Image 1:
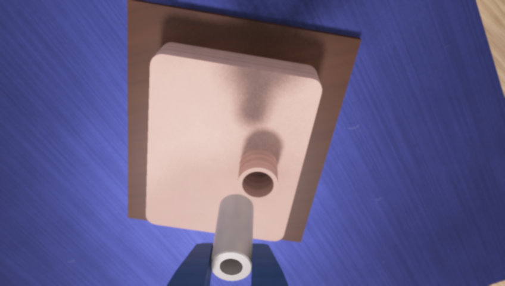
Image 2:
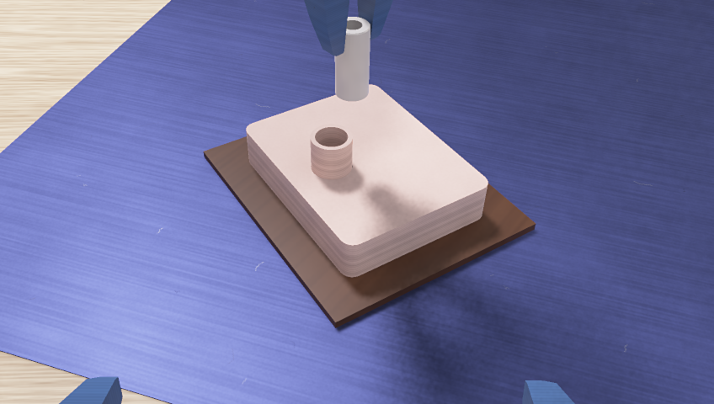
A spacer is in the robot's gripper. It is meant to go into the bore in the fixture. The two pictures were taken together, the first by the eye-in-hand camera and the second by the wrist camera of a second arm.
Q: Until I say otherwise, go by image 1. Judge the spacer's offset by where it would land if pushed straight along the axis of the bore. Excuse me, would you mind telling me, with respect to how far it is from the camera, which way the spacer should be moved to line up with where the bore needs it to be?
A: Farther from the camera
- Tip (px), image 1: (236, 208)
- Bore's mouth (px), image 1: (257, 184)
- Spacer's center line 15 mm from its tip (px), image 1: (233, 240)
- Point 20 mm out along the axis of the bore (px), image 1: (256, 220)
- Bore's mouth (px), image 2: (331, 136)
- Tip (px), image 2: (351, 91)
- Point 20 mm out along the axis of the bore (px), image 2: (331, 88)
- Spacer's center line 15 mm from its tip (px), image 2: (352, 52)
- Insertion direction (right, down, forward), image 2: [-0.02, 0.74, 0.67]
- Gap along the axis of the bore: 17 mm
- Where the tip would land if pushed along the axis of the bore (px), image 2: (351, 133)
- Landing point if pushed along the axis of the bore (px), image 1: (239, 177)
